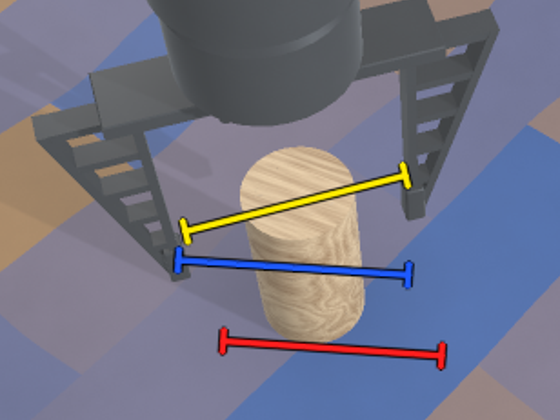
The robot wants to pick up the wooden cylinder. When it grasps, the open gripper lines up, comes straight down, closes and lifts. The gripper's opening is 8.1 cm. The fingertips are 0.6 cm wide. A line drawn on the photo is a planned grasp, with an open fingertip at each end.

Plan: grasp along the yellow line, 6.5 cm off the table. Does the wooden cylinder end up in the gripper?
Yes.
